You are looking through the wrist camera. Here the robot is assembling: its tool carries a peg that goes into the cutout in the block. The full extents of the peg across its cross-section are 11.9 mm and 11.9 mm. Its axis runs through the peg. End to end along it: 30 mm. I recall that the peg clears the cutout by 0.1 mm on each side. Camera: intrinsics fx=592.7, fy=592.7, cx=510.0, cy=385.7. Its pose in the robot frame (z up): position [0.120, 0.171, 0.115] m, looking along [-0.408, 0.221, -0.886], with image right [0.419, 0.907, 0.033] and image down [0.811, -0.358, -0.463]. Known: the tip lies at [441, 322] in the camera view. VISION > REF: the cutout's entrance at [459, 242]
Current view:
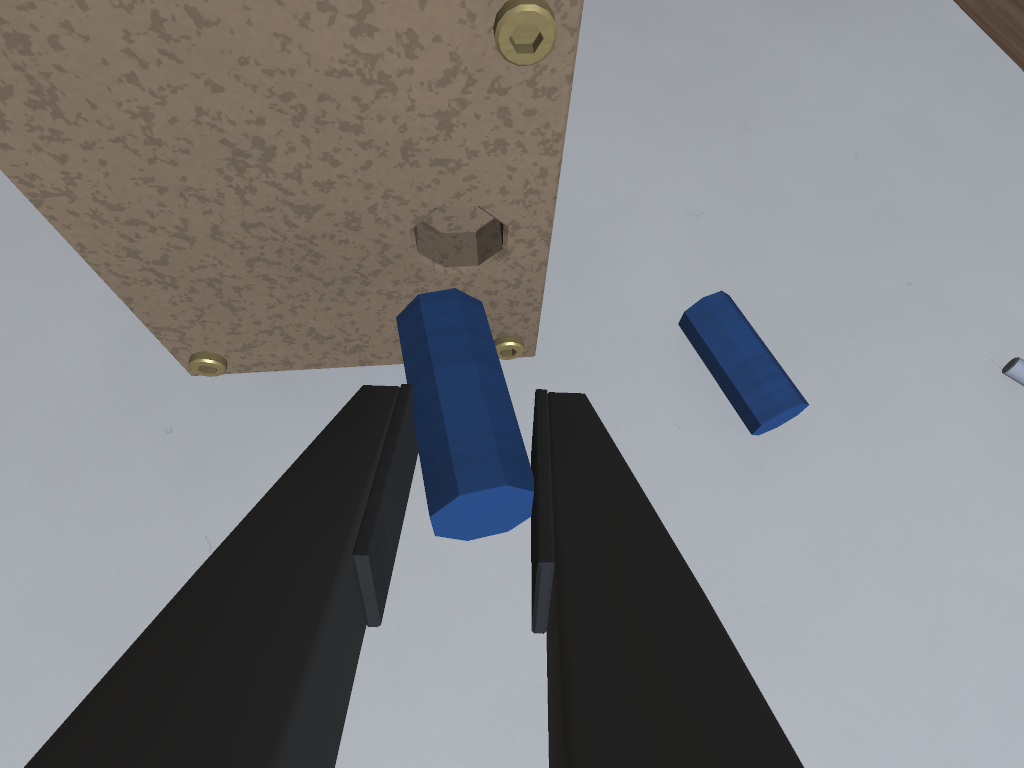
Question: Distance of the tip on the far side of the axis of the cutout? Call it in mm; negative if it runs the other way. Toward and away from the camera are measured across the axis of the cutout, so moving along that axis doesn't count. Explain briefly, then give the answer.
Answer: Tip at [441, 322], cutout at [459, 242]
Gap along the axis ≈ 9.5 mm
Pushed straight in, it lands at [439, 267]
Its miss has a component of 25.1 px away from the camera
Scale that way ≈ 4.63 px/mm
Offset = 25.1 / 4.63 = 5.4 mm
So: 5.4
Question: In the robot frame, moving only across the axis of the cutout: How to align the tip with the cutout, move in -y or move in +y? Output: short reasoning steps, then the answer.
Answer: Move right ≈ 3.1 mm, along [0.34, 0.94, -0.03]
Move away from the camera ≈ -5.4 mm, along [-0.01, -0.03, -1.00]
y: 3.1 × 0.94 + -5.4 × -0.03 = 3.1 mm
So: +y
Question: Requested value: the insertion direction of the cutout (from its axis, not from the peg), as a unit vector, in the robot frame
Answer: [-0.94, 0.34, 0.00]
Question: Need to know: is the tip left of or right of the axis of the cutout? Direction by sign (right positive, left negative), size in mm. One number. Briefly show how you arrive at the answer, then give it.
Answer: Tip at [441, 322], cutout at [459, 242]
Gap along the axis ≈ 9.5 mm
Pushed straight in, it lands at [439, 267]
Its miss has a component of 21.5 px left
Scale that way ≈ 7.04 px/mm
Offset = 21.5 / 7.04 = 3.1 mm
So: -3.1
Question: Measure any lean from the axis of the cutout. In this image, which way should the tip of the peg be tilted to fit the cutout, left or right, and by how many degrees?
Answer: Right, 8 degrees
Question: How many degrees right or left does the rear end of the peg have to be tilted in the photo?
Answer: 8° left.
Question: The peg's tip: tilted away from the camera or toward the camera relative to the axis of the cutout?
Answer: away
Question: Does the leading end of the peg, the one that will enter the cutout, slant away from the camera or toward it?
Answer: away
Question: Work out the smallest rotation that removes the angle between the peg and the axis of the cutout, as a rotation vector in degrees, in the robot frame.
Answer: [3, 9, -8]
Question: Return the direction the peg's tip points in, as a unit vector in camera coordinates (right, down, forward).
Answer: [-0.23, -0.78, 0.58]
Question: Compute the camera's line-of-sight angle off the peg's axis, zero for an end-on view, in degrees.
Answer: 47 degrees
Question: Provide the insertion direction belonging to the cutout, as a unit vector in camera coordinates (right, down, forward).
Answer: [-0.08, -0.88, 0.46]
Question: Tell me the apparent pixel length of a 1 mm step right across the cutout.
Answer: 7.2
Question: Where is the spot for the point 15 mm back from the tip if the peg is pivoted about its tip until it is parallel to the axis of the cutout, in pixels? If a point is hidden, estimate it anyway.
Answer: [445, 420]
